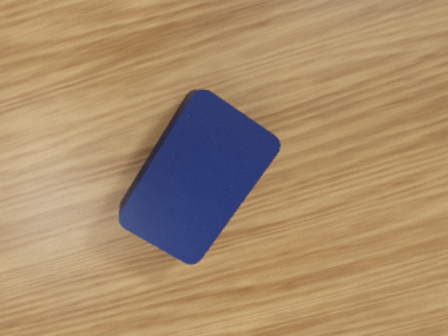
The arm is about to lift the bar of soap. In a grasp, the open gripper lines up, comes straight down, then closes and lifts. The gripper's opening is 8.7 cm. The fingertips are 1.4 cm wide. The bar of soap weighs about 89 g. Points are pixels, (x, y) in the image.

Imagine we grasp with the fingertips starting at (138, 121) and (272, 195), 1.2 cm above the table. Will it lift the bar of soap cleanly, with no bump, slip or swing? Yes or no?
Yes
